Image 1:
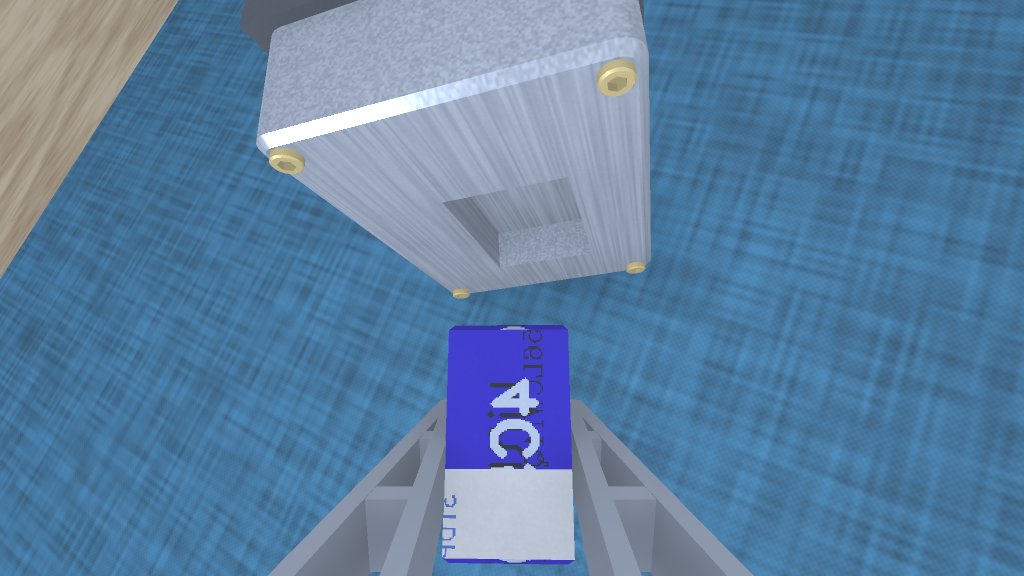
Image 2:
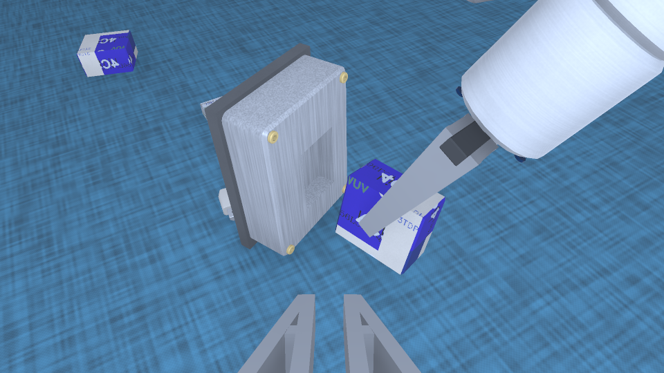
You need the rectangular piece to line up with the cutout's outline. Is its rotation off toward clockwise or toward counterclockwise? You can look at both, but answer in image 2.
It's off toward clockwise.
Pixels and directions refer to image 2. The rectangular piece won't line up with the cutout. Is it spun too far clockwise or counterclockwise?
It's spun 14° too far clockwise.
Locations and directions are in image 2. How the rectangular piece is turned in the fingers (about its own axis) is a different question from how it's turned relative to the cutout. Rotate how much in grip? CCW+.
-2°
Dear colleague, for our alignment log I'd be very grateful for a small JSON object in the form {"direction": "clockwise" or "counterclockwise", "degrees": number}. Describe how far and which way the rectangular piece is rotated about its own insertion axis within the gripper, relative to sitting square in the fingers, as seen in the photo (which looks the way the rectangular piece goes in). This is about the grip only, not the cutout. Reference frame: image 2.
{"direction": "counterclockwise", "degrees": 2}
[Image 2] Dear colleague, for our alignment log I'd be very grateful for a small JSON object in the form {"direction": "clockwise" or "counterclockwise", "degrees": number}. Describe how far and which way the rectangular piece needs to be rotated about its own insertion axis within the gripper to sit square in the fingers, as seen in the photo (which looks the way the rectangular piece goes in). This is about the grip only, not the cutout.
{"direction": "clockwise", "degrees": 2}
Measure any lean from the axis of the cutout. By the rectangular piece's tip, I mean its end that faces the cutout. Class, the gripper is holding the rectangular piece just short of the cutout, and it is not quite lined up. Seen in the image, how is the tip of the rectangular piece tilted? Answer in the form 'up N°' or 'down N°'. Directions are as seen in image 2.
up 6°
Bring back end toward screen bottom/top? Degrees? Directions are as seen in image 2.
Toward screen top, 6°
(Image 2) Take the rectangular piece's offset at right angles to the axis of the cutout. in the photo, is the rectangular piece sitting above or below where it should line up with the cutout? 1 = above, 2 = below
2
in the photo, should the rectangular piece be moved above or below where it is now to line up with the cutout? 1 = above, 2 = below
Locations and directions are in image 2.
1
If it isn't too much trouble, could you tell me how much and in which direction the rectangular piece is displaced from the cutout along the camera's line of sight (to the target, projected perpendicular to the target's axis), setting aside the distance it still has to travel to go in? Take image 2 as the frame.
3.5 mm toward the camera
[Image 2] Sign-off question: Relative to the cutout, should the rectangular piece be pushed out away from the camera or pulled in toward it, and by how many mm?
Out away from the camera, 3.5 mm
